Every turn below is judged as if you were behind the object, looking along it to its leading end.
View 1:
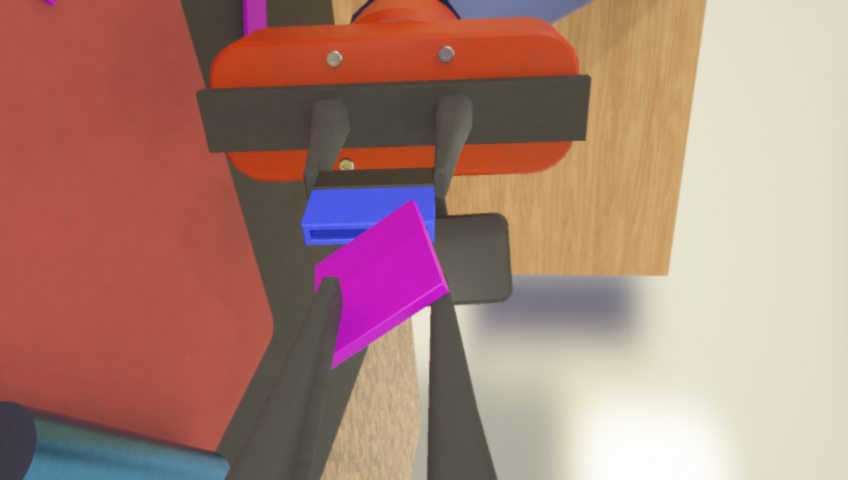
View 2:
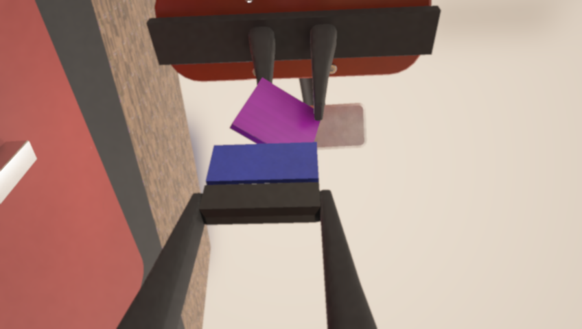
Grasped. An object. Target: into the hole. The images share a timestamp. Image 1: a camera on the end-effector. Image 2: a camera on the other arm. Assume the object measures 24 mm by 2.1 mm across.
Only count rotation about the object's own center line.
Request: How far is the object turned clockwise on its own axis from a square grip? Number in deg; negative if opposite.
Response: -31
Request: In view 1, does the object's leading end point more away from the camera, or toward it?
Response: Away
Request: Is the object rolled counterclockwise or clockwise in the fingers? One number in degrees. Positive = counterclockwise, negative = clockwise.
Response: +31
